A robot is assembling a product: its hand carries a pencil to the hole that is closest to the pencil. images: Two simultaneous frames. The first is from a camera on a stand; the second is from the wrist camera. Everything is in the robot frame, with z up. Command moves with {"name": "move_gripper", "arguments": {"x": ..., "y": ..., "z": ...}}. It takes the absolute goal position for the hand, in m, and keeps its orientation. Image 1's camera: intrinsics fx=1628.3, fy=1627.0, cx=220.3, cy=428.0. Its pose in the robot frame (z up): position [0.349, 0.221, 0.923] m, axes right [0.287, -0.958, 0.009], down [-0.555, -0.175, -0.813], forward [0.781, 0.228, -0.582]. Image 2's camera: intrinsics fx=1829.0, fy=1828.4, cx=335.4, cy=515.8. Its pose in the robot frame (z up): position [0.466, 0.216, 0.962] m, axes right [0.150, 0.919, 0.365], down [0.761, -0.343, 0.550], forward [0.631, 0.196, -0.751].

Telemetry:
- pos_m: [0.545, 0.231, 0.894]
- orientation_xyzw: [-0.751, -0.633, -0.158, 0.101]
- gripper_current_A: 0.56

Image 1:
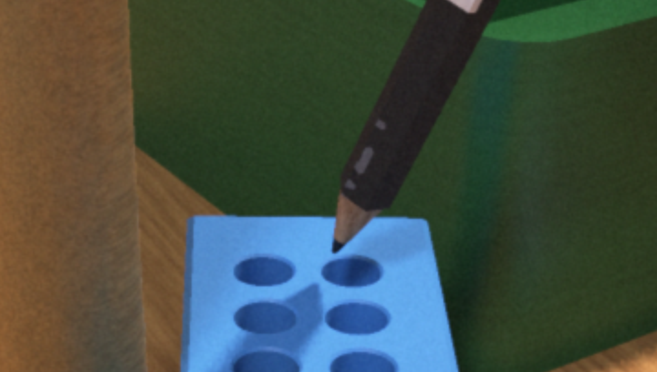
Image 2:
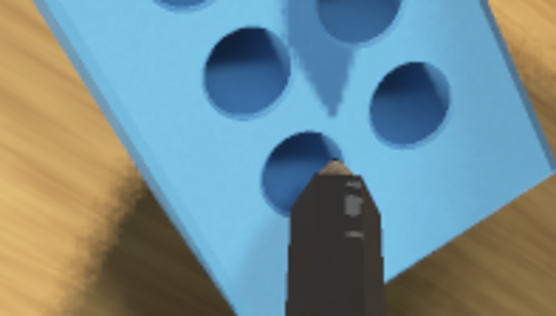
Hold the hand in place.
{"name": "move_gripper", "arguments": {"x": 0.545, "y": 0.231, "z": 0.894}}
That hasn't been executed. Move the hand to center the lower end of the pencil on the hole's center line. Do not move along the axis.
{"name": "move_gripper", "arguments": {"x": 0.548, "y": 0.229, "z": 0.894}}
